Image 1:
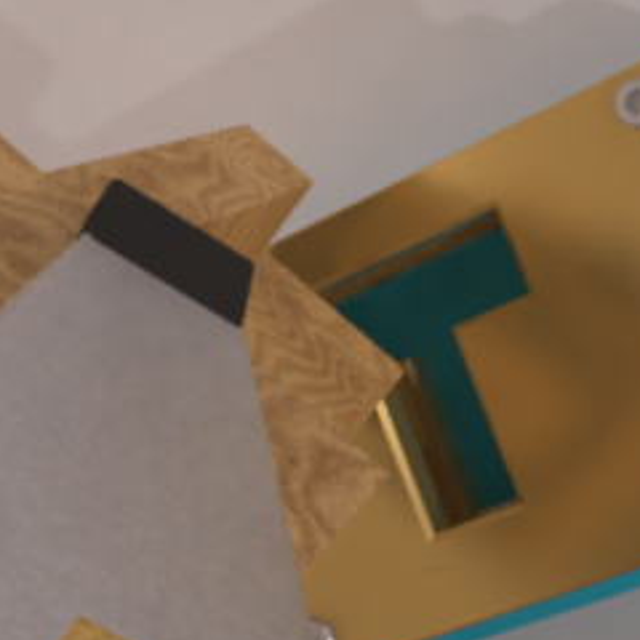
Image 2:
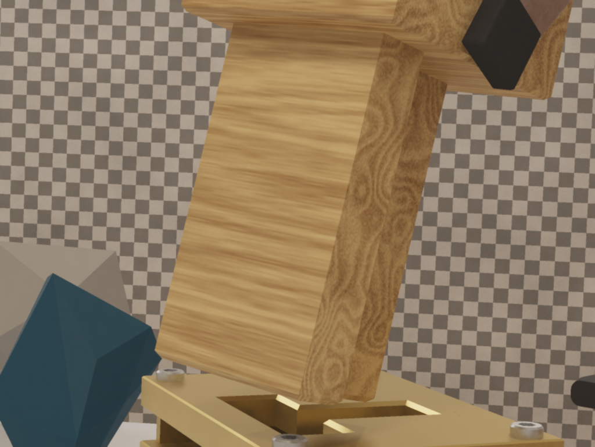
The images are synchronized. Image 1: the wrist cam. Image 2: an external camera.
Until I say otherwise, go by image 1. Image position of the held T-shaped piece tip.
[277, 314]
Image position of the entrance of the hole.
[423, 389]
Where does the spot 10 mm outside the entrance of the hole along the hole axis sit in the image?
[396, 395]
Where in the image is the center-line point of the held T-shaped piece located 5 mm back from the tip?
[264, 322]
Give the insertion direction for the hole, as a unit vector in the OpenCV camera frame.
[0.41, 0.01, 0.91]
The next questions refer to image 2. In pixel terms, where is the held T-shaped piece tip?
[288, 387]
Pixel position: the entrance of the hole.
[338, 410]
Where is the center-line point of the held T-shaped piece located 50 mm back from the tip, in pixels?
[344, 148]
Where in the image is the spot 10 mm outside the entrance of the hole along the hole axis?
[340, 365]
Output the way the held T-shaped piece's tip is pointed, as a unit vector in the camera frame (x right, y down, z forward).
[-0.23, 0.97, -0.05]
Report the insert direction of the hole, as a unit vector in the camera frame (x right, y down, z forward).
[-0.04, 1.00, 0.06]
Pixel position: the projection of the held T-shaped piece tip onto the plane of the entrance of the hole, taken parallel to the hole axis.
[286, 427]
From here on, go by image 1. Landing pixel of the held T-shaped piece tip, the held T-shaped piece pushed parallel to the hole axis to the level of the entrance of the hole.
[303, 312]
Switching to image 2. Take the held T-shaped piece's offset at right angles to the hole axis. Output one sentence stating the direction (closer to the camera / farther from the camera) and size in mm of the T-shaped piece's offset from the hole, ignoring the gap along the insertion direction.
The T-shaped piece is 19.9 mm closer to the camera.
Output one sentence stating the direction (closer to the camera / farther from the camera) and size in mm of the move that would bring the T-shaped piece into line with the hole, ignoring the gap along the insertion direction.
Move it 19.9 mm farther from the camera.
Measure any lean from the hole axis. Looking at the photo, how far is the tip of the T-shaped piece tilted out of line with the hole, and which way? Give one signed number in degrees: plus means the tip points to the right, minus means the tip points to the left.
-11°
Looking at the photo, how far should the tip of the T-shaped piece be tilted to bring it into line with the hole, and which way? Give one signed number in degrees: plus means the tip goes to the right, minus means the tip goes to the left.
11°
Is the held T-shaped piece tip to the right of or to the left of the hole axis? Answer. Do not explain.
left
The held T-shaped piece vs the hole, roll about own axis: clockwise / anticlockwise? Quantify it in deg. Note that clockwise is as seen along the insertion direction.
anticlockwise, 25°
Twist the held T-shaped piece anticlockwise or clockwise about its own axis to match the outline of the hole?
clockwise
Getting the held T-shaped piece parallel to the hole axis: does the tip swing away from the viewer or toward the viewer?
away
